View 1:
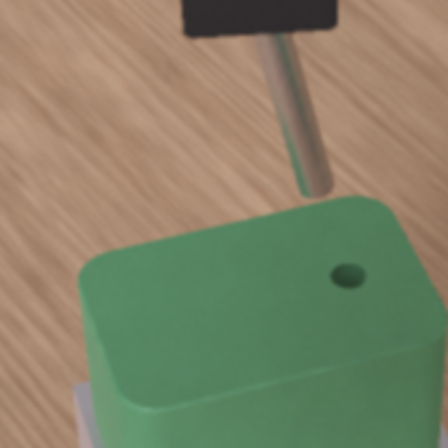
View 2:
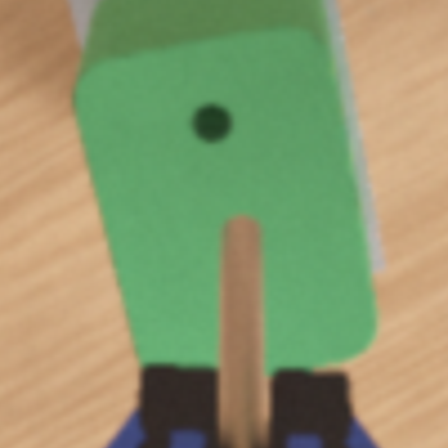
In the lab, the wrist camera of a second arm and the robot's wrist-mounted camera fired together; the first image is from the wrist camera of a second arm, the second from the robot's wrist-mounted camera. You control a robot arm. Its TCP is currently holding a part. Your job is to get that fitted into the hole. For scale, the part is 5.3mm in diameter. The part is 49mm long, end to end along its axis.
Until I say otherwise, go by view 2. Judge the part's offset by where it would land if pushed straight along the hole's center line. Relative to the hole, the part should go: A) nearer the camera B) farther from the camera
A

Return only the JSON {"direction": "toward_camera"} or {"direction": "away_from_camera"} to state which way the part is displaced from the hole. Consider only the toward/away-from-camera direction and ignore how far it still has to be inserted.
{"direction": "away_from_camera"}

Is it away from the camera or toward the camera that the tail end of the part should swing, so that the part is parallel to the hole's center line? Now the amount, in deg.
toward, 12°

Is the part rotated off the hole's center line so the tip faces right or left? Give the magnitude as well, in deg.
0°
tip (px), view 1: (316, 186)
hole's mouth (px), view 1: (348, 275)
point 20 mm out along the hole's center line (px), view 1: (350, 177)
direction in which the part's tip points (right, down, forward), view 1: [0.22, 0.67, 0.71]
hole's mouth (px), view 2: (211, 123)
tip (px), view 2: (241, 232)
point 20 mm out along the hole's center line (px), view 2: (209, 184)
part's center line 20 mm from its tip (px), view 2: (241, 338)
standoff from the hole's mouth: 22.5 mm
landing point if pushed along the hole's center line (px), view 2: (241, 161)
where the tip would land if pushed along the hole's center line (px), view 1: (316, 297)

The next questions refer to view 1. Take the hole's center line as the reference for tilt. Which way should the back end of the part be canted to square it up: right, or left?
It should be canted right.

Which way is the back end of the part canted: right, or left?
It's canted left.
